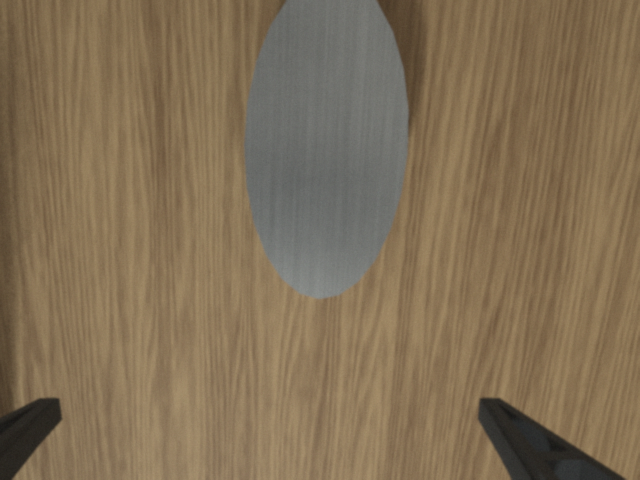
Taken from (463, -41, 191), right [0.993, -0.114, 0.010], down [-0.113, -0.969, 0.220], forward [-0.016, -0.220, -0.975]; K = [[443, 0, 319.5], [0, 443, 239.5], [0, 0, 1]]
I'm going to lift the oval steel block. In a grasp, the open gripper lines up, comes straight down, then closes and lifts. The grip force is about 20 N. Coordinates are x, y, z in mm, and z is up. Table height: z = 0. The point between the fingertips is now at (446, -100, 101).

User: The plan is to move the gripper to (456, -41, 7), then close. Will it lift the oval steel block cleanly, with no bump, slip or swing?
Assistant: Yes

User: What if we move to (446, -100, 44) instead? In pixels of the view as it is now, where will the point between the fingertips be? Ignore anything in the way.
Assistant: (285, 313)

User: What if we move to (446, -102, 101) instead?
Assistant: (272, 417)
